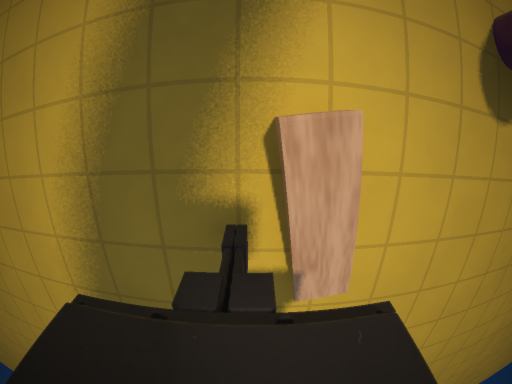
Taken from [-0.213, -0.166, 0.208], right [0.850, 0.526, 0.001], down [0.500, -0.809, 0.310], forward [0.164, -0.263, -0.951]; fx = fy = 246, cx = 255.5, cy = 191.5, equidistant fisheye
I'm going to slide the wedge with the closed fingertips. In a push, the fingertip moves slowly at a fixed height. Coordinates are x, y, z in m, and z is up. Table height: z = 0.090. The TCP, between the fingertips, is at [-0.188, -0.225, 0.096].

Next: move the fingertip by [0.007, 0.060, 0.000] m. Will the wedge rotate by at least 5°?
Yes

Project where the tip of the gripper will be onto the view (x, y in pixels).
[315, 151]
